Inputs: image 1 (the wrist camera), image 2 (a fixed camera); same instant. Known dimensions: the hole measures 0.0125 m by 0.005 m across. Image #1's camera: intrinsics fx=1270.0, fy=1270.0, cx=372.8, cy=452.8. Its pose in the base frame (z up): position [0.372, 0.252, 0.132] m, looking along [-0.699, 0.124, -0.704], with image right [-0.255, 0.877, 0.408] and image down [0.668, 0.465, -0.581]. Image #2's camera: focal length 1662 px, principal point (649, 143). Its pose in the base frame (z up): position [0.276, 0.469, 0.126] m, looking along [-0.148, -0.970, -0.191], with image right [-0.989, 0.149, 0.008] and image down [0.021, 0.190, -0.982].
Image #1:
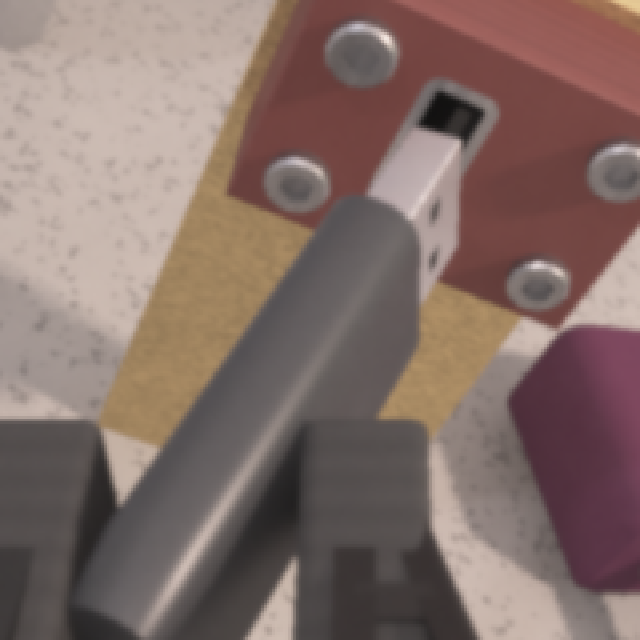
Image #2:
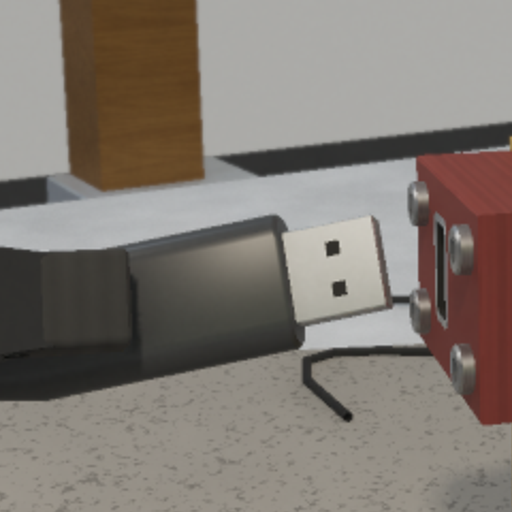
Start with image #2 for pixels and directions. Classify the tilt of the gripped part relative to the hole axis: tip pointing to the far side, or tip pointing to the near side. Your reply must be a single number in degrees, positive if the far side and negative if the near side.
-18.8

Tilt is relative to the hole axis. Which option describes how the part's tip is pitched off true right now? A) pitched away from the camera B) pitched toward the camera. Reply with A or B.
B

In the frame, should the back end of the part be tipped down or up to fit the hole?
up

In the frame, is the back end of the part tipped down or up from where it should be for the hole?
down

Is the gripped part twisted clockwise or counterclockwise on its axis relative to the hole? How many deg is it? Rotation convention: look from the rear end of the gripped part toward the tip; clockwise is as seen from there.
counterclockwise, 24.2°

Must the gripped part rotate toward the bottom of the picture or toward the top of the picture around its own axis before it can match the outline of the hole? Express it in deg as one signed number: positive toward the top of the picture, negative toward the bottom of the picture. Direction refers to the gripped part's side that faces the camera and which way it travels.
-24.2

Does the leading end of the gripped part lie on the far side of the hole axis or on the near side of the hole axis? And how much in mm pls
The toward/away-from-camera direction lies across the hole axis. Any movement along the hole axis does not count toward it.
near side, 0.5 mm

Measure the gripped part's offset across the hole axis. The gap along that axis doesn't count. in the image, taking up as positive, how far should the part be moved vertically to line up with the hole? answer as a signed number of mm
-1.7 mm
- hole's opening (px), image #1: (431, 152)
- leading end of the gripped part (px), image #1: (436, 187)
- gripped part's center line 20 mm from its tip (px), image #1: (335, 343)
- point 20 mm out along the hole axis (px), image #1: (417, 296)
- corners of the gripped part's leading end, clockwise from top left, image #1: (412, 124), (462, 138), (457, 246), (411, 232)
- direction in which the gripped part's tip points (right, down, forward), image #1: [0.42, -0.72, 0.55]
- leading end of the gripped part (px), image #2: (383, 261)
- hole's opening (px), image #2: (441, 270)
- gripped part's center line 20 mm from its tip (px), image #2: (230, 292)
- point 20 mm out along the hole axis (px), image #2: (285, 282)
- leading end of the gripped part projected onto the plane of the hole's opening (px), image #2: (440, 257)
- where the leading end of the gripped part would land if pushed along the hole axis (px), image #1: (440, 137)
